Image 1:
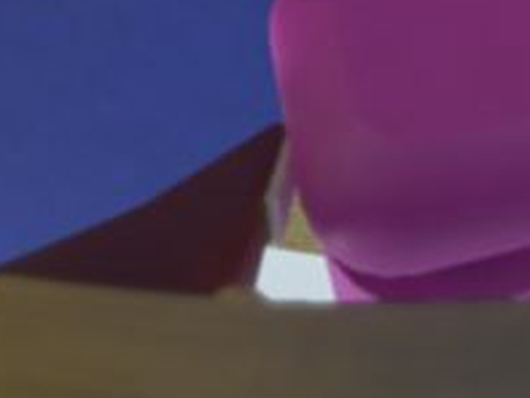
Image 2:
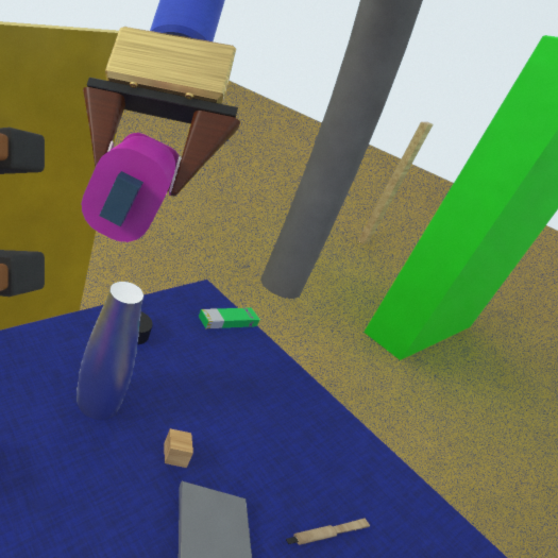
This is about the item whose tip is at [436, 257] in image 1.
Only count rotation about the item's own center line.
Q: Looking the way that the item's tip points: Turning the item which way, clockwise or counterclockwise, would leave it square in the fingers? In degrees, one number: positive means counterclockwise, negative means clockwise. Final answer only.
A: -13
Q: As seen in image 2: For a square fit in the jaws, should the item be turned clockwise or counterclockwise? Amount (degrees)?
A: 13° counterclockwise
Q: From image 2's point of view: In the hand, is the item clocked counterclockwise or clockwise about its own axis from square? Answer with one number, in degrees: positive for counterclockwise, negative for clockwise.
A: -13
